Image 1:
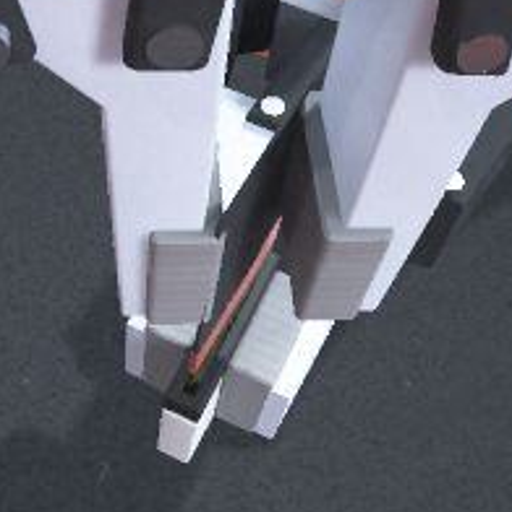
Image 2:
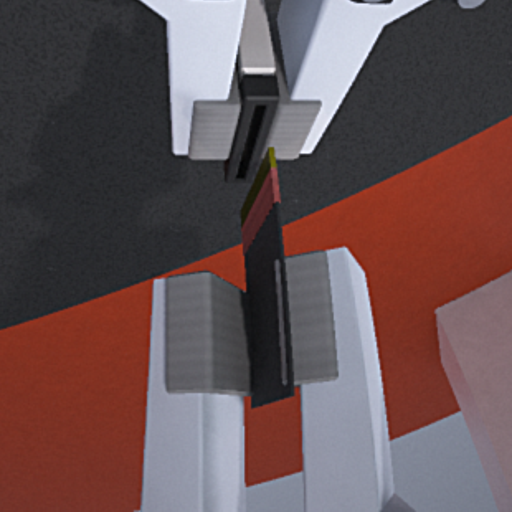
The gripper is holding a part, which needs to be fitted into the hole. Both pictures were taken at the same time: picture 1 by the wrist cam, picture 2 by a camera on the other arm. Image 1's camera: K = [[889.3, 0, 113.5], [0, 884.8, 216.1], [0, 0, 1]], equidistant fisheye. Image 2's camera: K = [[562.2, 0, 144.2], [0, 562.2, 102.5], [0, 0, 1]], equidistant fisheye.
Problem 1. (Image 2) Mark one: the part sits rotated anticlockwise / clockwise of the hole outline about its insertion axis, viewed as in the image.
clockwise
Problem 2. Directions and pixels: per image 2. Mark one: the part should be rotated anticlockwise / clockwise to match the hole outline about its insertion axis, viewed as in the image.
anticlockwise
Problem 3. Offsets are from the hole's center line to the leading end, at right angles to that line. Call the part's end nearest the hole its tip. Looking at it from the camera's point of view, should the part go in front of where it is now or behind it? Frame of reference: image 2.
front
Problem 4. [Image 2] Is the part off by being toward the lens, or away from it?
Away from the lens, 2.4 mm.
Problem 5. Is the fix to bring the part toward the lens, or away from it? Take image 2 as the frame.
Toward the lens, 2.4 mm.
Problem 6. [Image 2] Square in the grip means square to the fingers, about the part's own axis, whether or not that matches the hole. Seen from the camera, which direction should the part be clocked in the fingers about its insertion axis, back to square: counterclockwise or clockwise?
counterclockwise
